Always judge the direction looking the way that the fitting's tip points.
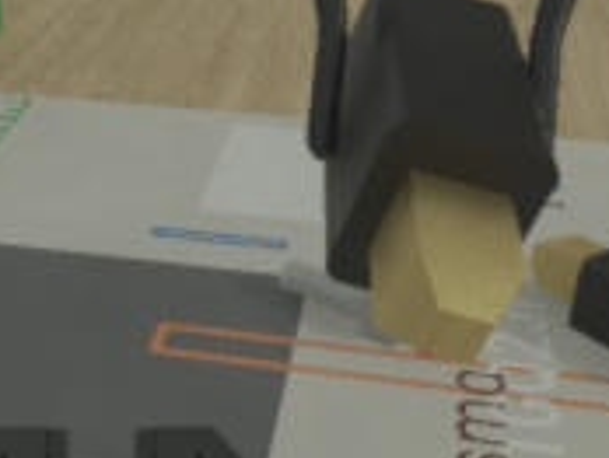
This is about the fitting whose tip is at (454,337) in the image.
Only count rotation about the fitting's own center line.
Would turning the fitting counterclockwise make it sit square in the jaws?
No

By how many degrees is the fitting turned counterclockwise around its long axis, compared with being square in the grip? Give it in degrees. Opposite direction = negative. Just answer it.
18
